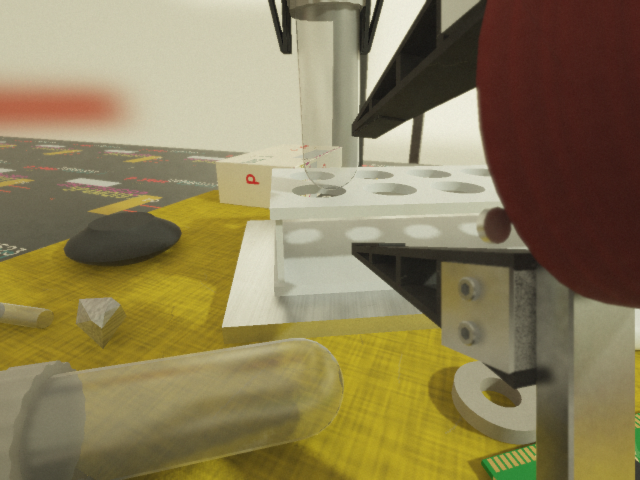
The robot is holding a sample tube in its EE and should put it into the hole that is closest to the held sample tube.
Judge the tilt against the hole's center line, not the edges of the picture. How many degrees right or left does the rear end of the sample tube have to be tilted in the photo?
2° right.
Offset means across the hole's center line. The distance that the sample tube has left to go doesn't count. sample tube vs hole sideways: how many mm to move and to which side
6.2 mm, left
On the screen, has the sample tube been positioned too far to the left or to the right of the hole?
It has been positioned too far to the right.
